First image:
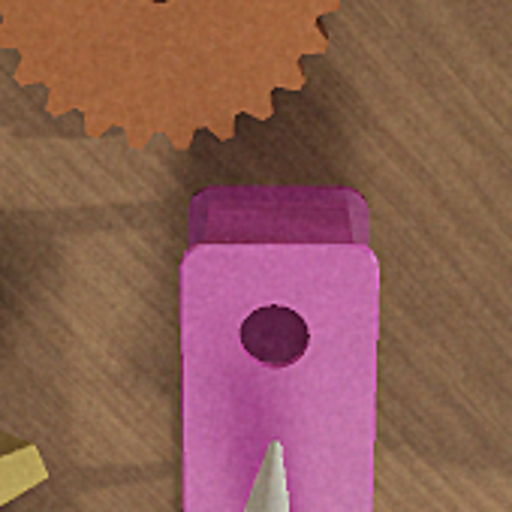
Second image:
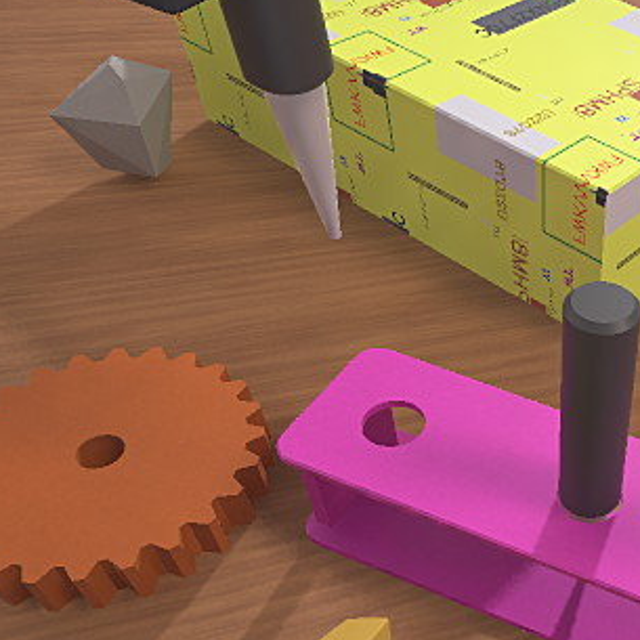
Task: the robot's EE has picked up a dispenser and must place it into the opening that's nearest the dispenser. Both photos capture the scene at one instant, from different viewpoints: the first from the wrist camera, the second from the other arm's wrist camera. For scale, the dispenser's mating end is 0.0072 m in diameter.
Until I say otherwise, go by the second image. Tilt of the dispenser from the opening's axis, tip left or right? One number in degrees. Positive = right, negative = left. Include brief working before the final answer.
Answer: Tip at (335, 236)
20 mm back along its center line: (296, 95)
If it were straight, that would be at (303, 90)
The difference has a component of 7.5 px left
At about 9.17 px/mm, that's 7.5 / 9.17 = 0.8 mm
Its back end leans asin(0.8 / 20) = 2° that way, so its tip points right
Answer: 2

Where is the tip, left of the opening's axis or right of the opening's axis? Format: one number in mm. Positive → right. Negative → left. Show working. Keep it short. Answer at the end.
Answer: Tip at (335, 236), opening at (393, 423)
Gap along the axis ≈ 35.3 mm
Pushed straight in, it lands at (375, 416)
Its miss has a component of 16.5 px left
Scale that way ≈ 6.32 px/mm
Offset = 16.5 / 6.32 = 2.6 mm
Answer: -2.6

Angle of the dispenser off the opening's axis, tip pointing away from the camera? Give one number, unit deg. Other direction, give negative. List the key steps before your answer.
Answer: If it were straight, the dispenser would be seen about 55° from end-on
It's seen about 53° from end-on
Its back end leans 55 - 53 = 2° towards the camera, so its tip points away from the camera
Answer: 2

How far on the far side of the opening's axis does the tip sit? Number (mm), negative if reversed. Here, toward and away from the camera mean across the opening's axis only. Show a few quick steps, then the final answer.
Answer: The second image: tip at (335, 236), opening at (393, 423)
The first image: tip at (274, 445), opening at (274, 337)
Let g be the gap along the axis, d the offset away from the second image's camera, and s the offset to the right in the second image
s ≈ -2.6 mm
In the second image it looks 25.8 mm out along the axis: 0.68 g + 0.73 d + 0.01 s = 25.8
In the first image it looks 13.0 mm out along the axis: 0.45 g - 0.58 d + 0.68 s = 13.0
Solving: g = 35.6 mm, d = 2.2 mm
Answer: 2.2

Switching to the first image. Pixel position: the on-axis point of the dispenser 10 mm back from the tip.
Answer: (269, 492)

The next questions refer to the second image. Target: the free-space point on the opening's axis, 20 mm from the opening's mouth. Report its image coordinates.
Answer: (375, 331)

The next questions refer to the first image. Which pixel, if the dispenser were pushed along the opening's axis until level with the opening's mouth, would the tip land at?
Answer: (274, 315)

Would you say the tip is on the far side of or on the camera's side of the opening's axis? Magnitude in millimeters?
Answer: 3.5 mm to the camera's side
